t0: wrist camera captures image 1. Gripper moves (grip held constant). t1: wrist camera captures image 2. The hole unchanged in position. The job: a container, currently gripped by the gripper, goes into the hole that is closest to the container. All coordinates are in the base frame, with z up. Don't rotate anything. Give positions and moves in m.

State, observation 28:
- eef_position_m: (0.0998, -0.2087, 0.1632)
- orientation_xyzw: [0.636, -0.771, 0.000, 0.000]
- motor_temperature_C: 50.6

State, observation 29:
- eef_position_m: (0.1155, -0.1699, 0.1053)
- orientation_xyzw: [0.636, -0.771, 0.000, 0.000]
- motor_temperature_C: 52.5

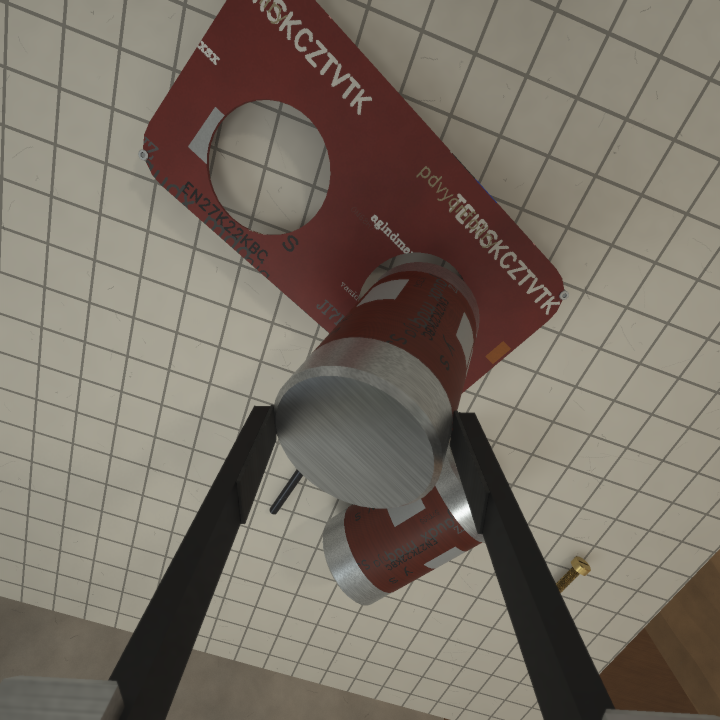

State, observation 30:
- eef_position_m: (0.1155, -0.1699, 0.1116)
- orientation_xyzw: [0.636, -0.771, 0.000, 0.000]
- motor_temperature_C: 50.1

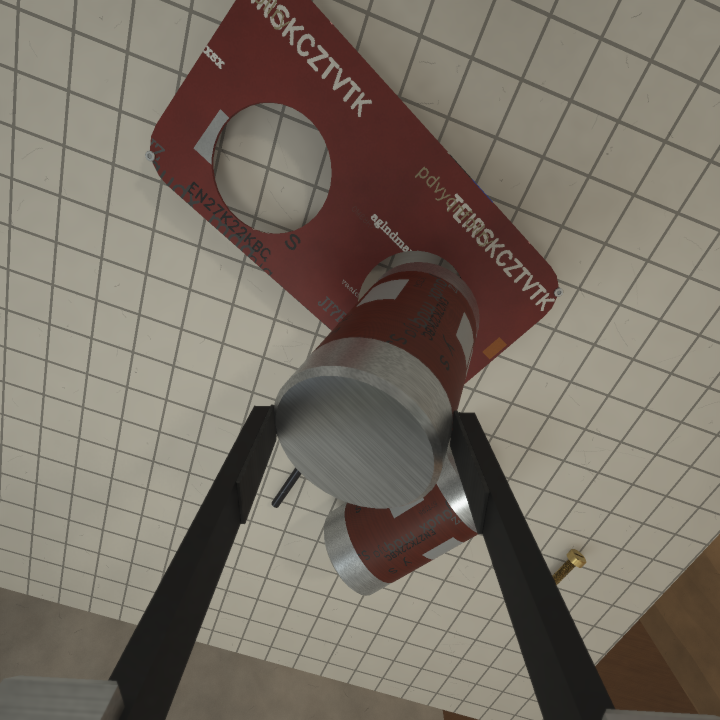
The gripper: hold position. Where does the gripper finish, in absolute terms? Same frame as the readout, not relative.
(0.1155, -0.1699, 0.1116)

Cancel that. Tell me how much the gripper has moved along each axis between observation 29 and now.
(0.0000, 0.0000, 0.0063)

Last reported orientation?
[0.636, -0.771, 0.000, 0.000]
